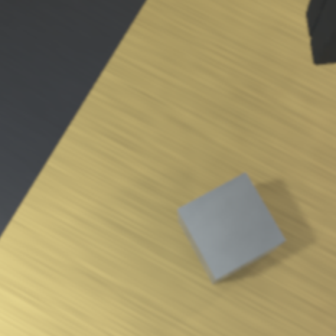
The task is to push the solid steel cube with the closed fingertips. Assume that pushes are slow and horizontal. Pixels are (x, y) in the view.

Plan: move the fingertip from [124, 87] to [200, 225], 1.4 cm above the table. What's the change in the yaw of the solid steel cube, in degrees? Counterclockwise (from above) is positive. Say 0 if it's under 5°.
32
